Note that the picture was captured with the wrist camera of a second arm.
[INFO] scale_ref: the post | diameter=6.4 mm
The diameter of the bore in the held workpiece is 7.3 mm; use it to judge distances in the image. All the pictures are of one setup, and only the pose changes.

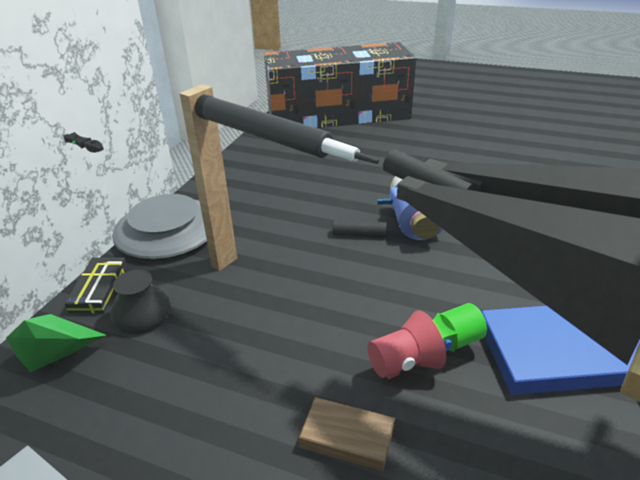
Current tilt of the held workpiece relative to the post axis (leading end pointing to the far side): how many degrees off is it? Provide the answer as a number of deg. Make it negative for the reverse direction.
-6

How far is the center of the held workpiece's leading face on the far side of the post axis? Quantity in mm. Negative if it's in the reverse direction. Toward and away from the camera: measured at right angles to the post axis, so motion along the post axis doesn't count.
3.3

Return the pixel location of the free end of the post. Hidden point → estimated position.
[377, 161]

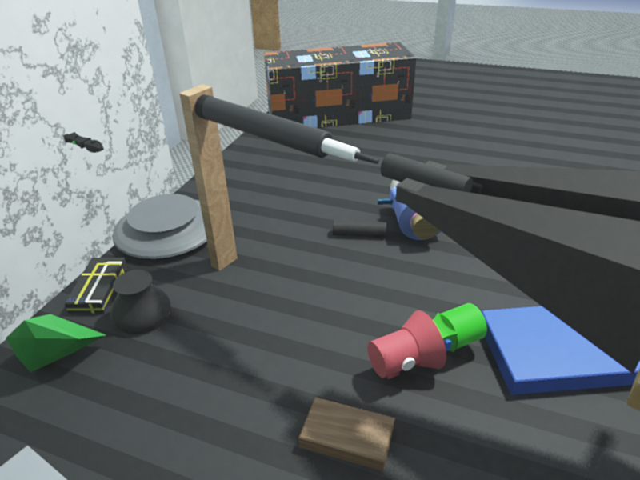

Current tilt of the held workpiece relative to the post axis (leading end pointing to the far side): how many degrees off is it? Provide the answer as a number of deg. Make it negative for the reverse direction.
0

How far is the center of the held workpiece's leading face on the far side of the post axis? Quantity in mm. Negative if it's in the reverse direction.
0.0

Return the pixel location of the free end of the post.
[377, 161]

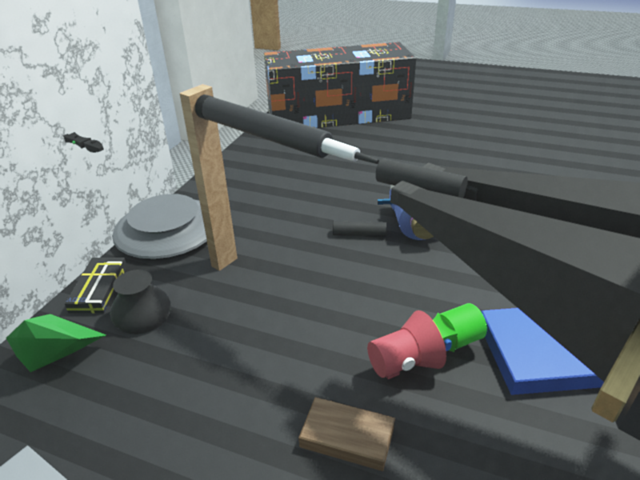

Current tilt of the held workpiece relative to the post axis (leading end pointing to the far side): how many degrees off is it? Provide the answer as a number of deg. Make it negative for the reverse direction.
-4

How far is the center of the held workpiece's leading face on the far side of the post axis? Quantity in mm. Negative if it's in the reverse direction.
1.8

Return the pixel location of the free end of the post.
[377, 161]

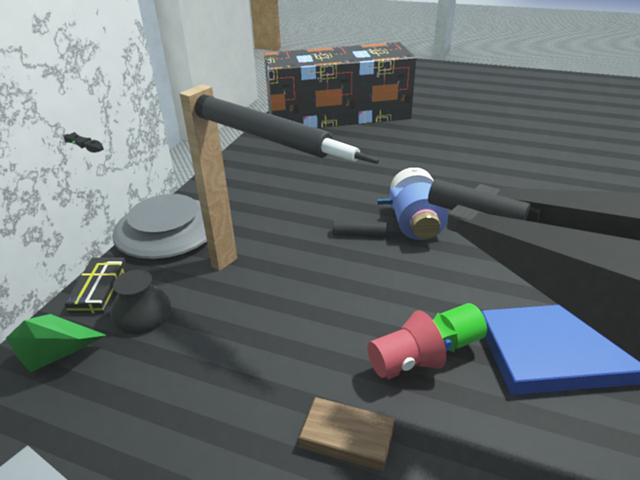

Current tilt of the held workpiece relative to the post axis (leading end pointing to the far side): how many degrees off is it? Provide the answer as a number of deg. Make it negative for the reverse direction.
-5

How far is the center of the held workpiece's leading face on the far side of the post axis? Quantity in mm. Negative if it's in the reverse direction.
-0.6

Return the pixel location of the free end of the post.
[377, 161]

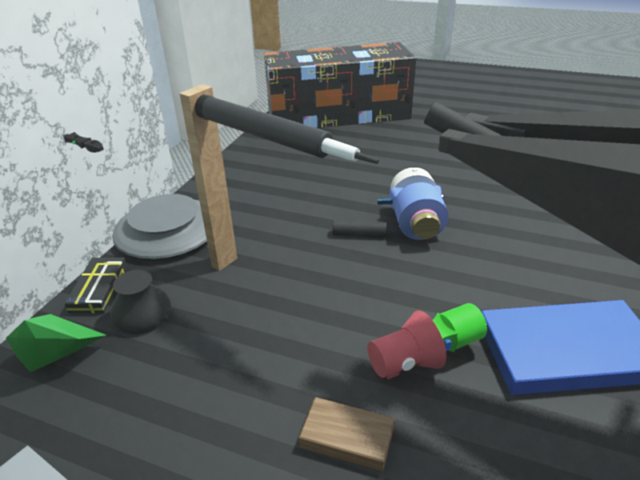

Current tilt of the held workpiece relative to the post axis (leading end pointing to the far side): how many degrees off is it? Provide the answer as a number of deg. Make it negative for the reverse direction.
-17

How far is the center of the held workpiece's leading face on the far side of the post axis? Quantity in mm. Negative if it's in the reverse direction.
12.7

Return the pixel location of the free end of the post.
[377, 161]

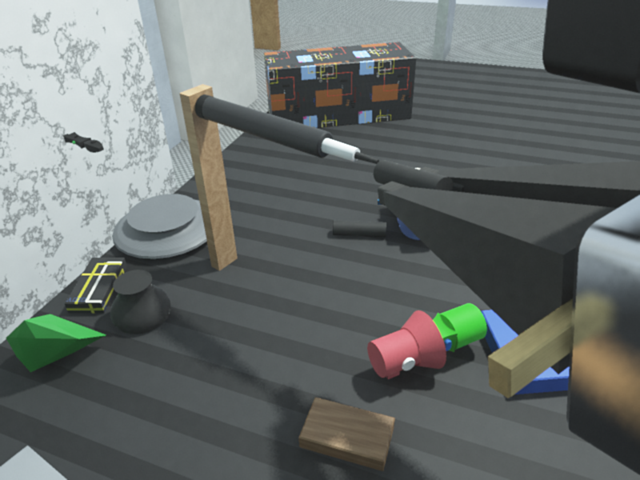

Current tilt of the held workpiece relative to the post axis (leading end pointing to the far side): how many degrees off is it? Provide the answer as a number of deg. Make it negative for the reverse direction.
21

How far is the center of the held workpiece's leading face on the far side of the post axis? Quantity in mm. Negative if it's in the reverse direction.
3.0

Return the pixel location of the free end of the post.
[377, 161]

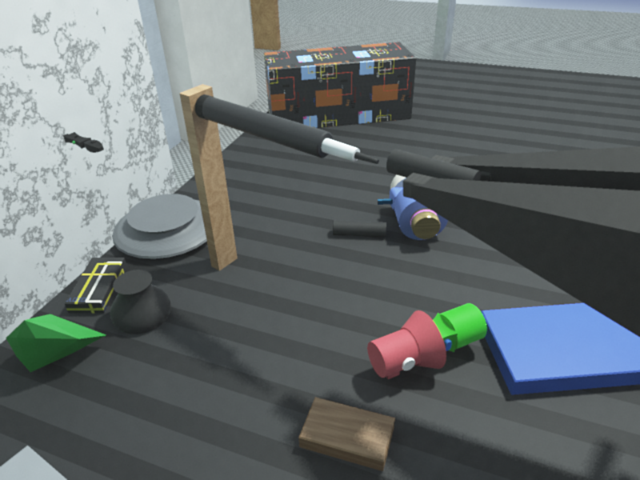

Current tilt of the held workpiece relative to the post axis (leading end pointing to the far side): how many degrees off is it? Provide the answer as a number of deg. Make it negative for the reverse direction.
-1

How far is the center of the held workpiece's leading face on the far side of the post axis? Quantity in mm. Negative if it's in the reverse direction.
-1.1

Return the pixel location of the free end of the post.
[377, 161]
